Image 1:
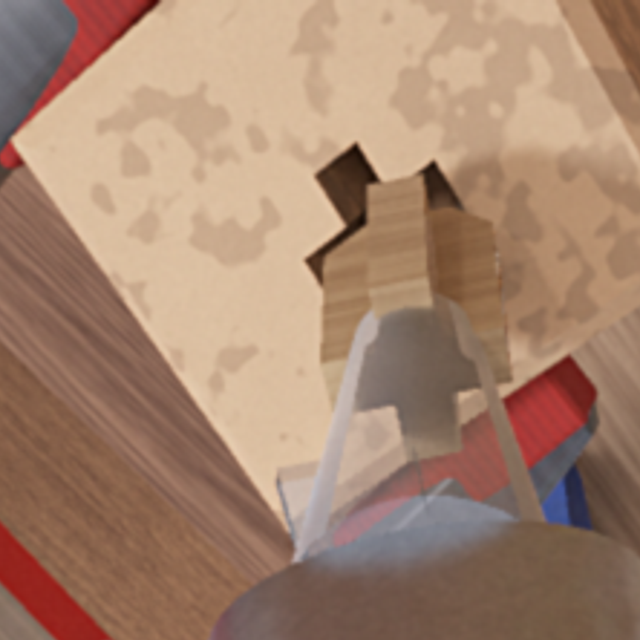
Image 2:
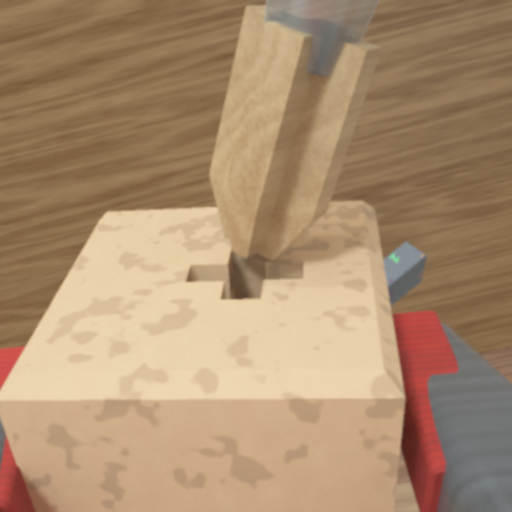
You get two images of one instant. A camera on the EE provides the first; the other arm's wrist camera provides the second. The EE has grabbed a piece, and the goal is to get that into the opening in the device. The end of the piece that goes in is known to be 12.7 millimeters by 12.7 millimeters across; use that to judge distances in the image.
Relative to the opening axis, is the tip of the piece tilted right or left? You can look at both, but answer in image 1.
Left

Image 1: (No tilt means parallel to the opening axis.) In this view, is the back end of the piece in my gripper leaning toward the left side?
No

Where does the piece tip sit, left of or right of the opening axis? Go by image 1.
Right

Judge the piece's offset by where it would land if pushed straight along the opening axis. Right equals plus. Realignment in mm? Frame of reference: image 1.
-2.6 mm

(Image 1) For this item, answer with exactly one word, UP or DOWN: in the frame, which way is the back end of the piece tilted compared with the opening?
DOWN

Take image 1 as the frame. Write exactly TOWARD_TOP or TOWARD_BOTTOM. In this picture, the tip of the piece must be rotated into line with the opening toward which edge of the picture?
TOWARD_BOTTOM

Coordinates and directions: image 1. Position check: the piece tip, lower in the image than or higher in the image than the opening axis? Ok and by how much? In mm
0.9 mm higher

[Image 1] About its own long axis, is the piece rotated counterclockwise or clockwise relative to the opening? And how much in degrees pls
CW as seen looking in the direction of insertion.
25 degrees clockwise

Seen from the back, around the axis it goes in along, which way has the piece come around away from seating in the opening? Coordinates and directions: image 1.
Clockwise
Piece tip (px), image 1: [411, 228]
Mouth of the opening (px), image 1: [383, 235]
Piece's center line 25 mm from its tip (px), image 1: [417, 392]
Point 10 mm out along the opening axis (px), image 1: [357, 260]
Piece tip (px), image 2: [252, 246]
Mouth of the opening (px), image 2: [245, 271]
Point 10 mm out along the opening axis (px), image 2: [239, 182]
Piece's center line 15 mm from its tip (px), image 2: [290, 109]
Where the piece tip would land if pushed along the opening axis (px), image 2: [253, 261]
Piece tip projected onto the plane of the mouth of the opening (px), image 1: [415, 224]

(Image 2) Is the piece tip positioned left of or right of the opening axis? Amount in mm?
1.0 mm right

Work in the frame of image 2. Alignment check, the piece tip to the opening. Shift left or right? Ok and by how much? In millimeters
1.0 mm left

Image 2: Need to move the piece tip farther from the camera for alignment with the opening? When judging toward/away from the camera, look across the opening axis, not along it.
No

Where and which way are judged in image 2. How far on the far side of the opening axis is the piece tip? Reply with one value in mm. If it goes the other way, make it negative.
2.5
